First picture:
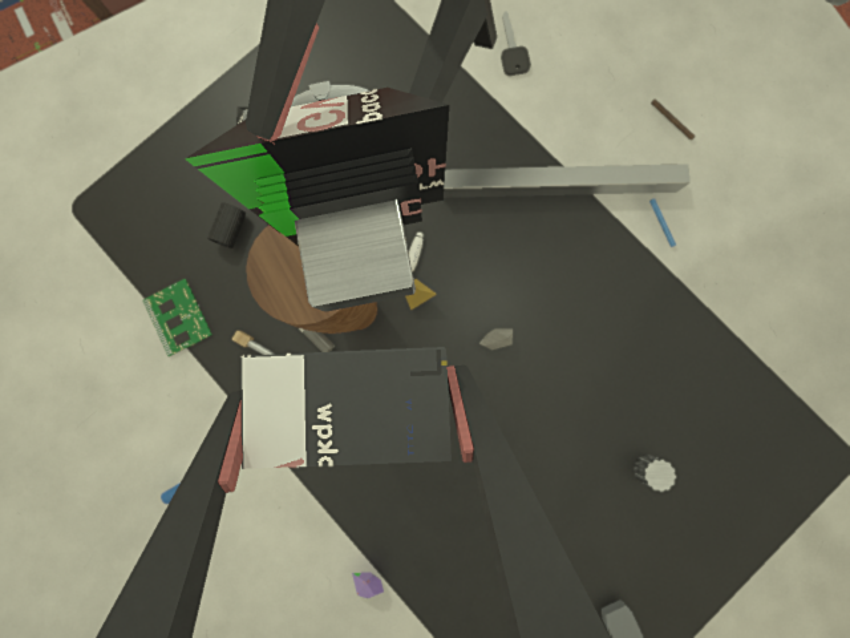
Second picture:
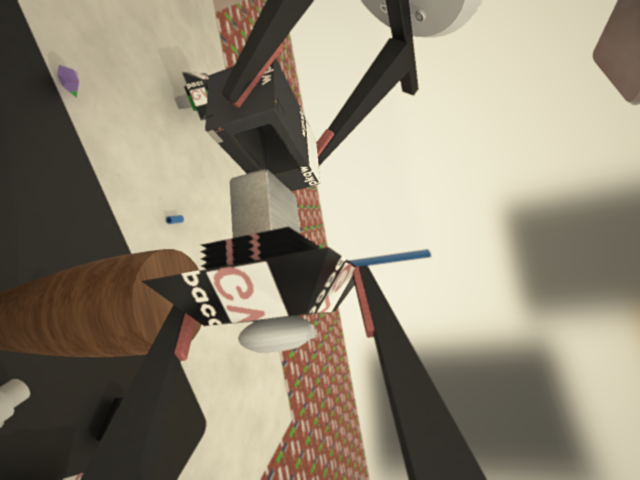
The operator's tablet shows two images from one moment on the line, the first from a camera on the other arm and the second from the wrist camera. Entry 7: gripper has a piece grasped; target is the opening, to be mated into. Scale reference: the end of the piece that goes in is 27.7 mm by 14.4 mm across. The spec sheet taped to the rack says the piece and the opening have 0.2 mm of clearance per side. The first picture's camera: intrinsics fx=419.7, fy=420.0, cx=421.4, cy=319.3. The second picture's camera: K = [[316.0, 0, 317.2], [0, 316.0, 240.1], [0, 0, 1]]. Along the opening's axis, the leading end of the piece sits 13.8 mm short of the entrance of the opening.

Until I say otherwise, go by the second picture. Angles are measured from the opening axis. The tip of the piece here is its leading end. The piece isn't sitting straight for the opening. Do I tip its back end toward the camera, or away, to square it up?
Toward

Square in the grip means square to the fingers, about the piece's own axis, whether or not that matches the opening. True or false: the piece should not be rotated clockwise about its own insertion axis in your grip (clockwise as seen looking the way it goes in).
False

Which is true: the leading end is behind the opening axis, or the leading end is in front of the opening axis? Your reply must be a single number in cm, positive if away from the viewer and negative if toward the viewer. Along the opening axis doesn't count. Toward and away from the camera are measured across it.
0.1

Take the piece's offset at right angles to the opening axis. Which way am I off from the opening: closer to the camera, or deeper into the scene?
Deeper into the scene.

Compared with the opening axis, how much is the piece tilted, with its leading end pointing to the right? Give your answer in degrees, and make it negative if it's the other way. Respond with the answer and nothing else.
-3

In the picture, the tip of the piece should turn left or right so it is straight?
right

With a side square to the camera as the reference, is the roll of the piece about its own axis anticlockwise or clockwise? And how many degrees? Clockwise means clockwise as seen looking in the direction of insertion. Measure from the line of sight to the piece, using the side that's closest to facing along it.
24° anticlockwise
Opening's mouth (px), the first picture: (368,350)
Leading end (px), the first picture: (366,300)
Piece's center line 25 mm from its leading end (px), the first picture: (349,212)
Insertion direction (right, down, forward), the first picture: [0.04, 1.00, -0.07]
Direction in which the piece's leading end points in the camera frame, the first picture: [0.19, 0.98, -0.08]
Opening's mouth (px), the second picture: (269,154)
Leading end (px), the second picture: (265,187)
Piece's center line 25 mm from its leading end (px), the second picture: (271,252)
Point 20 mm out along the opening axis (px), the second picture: (270,199)
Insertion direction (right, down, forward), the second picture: [-0.08, -0.92, 0.38]
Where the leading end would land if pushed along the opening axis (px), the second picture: (265,157)
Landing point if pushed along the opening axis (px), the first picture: (367,350)
